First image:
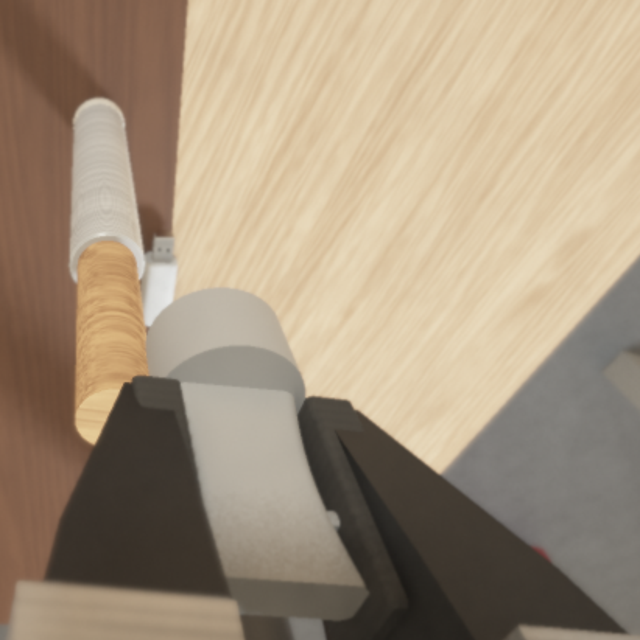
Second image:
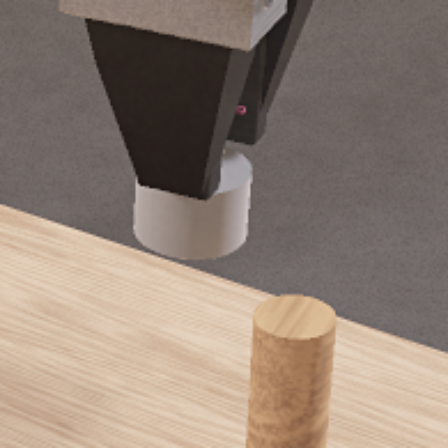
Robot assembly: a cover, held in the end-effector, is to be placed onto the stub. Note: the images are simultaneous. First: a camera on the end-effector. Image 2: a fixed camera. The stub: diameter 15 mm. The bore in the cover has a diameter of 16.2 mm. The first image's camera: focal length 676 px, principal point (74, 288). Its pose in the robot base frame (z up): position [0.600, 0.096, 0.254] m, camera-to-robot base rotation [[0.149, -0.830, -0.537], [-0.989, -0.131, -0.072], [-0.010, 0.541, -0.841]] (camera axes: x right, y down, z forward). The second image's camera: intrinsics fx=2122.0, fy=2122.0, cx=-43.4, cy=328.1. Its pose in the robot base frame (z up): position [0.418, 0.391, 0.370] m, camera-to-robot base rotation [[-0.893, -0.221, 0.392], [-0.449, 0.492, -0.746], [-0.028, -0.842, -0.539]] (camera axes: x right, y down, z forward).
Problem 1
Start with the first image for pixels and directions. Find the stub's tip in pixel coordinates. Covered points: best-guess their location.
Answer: (116, 419)
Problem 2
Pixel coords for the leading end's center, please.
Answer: (212, 341)
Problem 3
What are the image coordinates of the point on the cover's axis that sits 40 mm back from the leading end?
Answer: (275, 574)
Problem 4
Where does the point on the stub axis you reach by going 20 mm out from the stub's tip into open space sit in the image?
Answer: (121, 508)
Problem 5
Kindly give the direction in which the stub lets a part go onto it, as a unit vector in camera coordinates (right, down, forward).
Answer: [0.01, -0.54, 0.84]
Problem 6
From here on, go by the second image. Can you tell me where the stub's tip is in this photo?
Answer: (295, 316)
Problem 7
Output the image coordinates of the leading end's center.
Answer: (189, 232)
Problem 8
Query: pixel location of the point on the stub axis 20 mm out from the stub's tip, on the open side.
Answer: (301, 220)
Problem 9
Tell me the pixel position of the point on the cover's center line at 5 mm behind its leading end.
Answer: (191, 208)
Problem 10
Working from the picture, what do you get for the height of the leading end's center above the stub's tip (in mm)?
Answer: 6.3 mm
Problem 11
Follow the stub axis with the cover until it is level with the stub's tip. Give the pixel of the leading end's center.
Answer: (188, 260)
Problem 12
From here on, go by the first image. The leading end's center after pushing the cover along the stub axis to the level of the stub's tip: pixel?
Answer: (206, 318)
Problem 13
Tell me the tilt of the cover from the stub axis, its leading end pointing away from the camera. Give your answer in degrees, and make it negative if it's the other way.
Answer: -2
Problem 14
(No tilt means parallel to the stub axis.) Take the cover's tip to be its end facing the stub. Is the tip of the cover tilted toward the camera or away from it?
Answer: toward
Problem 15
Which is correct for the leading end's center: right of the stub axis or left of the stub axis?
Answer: right
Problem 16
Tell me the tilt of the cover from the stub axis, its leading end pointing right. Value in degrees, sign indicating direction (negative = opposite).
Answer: 0
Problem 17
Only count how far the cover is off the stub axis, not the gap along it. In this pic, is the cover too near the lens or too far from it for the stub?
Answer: Too near
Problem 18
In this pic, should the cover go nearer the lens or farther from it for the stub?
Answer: Farther
